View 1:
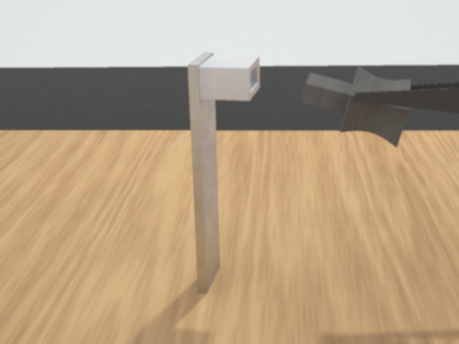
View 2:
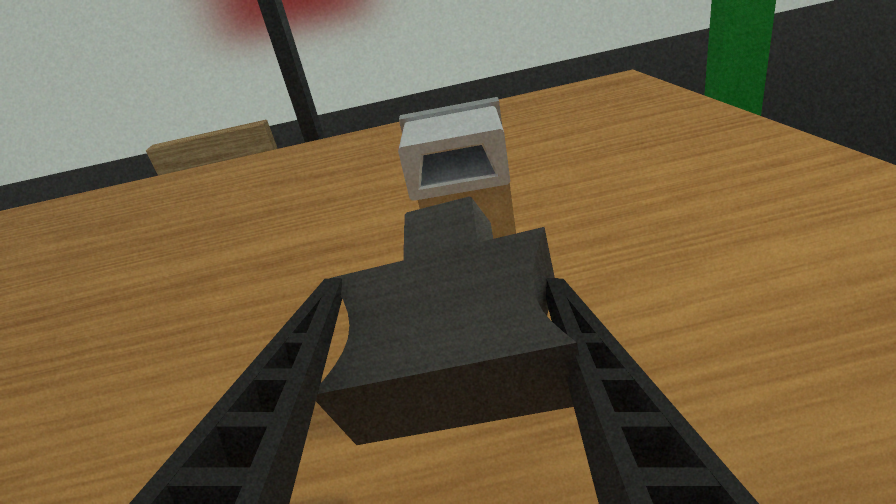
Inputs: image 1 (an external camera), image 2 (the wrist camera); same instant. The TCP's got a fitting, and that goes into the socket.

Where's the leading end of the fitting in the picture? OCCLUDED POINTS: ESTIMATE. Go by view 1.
(305, 86)
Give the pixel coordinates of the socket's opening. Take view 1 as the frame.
(254, 77)
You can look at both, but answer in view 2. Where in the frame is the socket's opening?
(455, 166)
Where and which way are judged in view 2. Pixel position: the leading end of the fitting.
(442, 217)
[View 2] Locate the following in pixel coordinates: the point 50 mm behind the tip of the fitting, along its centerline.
(452, 379)
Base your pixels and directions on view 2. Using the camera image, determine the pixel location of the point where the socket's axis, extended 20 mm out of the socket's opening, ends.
(456, 191)
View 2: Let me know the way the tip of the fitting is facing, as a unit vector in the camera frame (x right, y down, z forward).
[-0.04, -0.69, 0.72]
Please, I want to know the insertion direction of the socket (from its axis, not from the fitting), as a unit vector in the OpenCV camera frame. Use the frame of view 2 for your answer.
[0.00, -0.51, 0.86]
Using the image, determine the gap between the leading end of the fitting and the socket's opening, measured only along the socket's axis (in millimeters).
29.1 mm
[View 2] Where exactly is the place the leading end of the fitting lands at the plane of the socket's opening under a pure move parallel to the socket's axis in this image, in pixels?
(443, 176)
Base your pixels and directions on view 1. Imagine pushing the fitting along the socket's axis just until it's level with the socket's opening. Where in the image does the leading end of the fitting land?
(253, 84)
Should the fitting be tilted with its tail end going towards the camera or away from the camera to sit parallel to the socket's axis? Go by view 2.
Towards
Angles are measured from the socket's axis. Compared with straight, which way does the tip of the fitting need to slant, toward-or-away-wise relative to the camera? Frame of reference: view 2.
Away from the camera
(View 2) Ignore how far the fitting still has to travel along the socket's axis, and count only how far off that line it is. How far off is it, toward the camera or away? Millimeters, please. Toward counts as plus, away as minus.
-3.4 mm
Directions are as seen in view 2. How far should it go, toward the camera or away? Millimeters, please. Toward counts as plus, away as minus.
+3.4 mm
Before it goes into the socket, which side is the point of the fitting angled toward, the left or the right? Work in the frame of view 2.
It's angled toward the left.
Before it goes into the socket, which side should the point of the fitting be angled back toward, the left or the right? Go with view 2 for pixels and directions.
It should be angled back toward the right.
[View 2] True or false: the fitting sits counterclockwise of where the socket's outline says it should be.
True.
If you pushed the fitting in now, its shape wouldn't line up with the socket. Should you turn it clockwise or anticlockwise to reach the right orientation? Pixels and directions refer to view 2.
Turn it clockwise.
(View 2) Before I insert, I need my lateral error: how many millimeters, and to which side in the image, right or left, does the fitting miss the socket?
3.9 mm, left
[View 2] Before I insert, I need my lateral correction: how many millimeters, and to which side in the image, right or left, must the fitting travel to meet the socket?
3.9 mm, right
